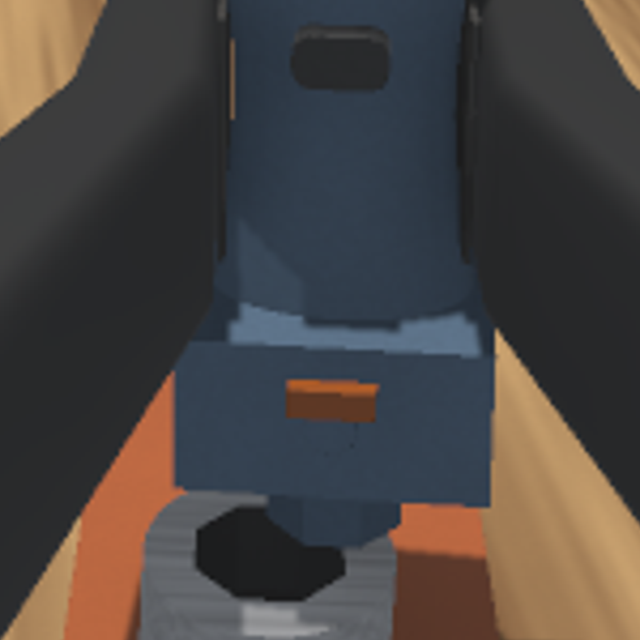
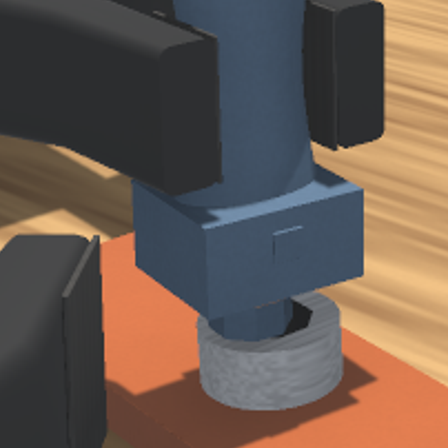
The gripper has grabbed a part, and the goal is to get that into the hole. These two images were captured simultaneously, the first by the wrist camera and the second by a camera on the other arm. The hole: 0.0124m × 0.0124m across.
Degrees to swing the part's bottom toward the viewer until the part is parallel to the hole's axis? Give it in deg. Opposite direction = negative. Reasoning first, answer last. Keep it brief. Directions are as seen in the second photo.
If it were straight, the part would be seen about 63° from end-on
It's seen about 64° from end-on
Its top leans 64 - 63 = 1° away from the viewer, so its bottom points toward the viewer
Final answer: -1
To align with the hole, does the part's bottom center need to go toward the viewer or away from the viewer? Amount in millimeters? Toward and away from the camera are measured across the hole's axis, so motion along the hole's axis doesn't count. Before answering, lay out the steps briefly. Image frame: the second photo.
The second photo: bottom at (250, 324), hole at (268, 317)
The first photo: bottom at (335, 507), hole at (269, 551)
Let g be the gap along the axis, d the offset away from the second photo's camera, and s the offset to the right in the second photo
s ≈ -2.7 mm
In the second photo it looks -0.7 mm out along the axis: 0.89 g + 0.46 d = -0.7
In the first photo it looks 3.8 mm out along the axis: 0.81 g - 0.5 d + 0.31 s = 3.8
Solving: g = 2.2 mm, d = -5.7 mm
Final answer: Away, 5.7 mm
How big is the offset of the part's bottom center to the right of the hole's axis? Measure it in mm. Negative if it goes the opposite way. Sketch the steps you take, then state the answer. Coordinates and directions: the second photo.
Bottom at (250, 324), hole at (268, 317)
Gap along the axis ≈ 2.2 mm
Pushed straight in, it lands at (251, 337)
Its miss has a component of 18.5 px to the left
Scale that way ≈ 6.91 px/mm
Offset = 18.5 / 6.91 = 2.7 mm
Final answer: -2.7
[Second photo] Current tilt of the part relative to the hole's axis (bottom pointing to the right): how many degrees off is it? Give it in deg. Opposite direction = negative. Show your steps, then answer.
Bottom at (250, 324)
30 mm back along its center line: (244, 127)
If it were straight, that would be at (238, 129)
The difference has a component of 6.8 px to the right
At about 7.27 px/mm, that's 6.8 / 7.27 = 0.9 mm
Its top leans asin(0.9 / 30) = 2° that way, so its bottom points to the left
Final answer: -2
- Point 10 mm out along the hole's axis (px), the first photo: (275, 445)
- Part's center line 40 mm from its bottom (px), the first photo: (344, 67)
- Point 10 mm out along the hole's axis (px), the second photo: (264, 256)
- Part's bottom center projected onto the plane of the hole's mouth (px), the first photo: (333, 529)
